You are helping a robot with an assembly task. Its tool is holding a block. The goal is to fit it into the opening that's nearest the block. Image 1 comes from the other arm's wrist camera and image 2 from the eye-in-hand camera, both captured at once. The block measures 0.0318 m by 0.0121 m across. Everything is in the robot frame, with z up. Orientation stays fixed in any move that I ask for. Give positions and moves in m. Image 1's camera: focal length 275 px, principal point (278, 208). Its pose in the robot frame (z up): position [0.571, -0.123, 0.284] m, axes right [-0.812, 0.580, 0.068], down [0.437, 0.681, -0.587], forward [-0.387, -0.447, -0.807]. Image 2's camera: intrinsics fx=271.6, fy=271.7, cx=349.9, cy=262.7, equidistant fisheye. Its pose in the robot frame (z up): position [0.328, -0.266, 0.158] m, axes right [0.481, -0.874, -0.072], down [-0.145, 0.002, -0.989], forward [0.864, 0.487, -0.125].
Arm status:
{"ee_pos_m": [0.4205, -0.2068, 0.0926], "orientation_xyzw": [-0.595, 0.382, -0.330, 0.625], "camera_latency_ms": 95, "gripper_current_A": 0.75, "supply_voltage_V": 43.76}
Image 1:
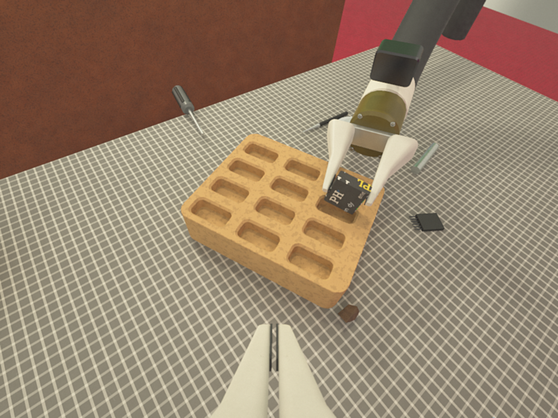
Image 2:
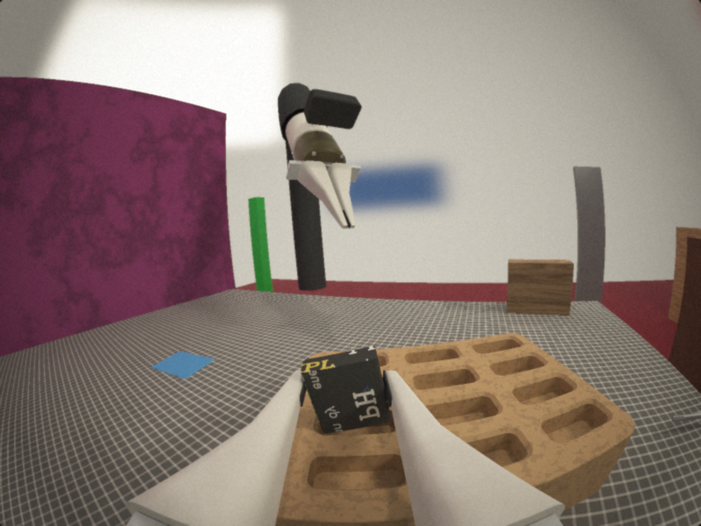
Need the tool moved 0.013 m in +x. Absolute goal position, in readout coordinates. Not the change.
[0.4335, -0.2068, 0.0926]
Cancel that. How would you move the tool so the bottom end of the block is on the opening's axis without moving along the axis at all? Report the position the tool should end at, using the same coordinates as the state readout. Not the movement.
[0.4250, -0.2046, 0.0926]
